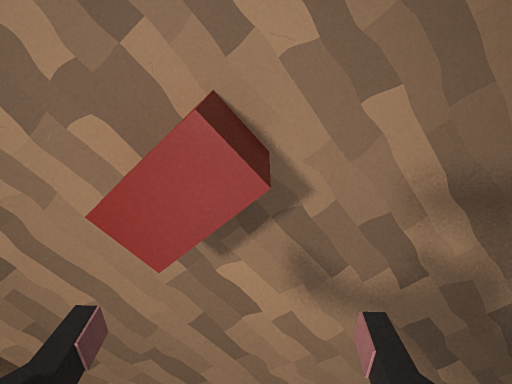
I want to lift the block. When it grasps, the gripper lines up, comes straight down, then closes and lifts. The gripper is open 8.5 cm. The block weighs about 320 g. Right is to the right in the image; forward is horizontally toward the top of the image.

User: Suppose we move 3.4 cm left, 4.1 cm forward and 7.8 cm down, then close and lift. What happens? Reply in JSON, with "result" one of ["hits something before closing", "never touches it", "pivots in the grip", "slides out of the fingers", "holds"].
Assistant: {"result": "never touches it"}
